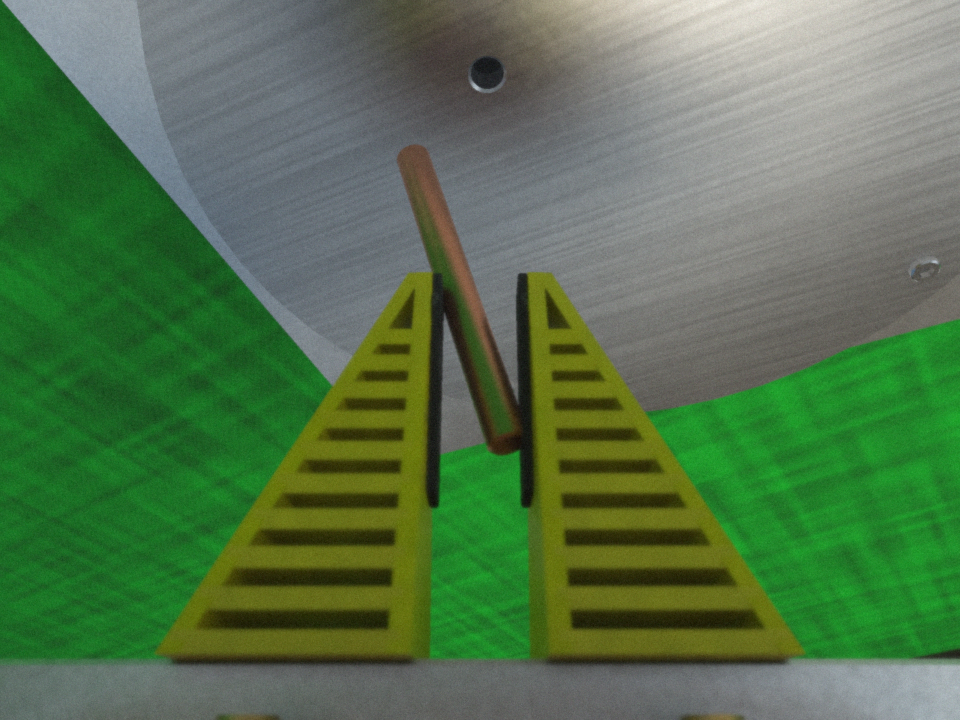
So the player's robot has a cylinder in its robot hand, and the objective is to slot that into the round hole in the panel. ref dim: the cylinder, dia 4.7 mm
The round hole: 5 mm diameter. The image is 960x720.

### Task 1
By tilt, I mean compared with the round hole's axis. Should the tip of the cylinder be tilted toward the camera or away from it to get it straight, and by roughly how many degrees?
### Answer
Away from the camera, 8°

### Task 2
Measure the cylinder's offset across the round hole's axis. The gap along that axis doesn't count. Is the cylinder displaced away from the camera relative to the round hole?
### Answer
Yes

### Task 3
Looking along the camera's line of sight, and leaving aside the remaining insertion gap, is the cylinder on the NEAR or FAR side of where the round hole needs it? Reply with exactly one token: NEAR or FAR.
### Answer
FAR

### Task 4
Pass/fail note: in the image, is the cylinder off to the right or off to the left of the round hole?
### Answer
Off to the left

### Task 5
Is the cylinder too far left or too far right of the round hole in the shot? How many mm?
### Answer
Left, 10 mm

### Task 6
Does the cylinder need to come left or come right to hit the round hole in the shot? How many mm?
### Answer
Right, 10 mm

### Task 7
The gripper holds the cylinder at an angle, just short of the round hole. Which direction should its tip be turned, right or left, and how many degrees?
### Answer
Right, 16 degrees
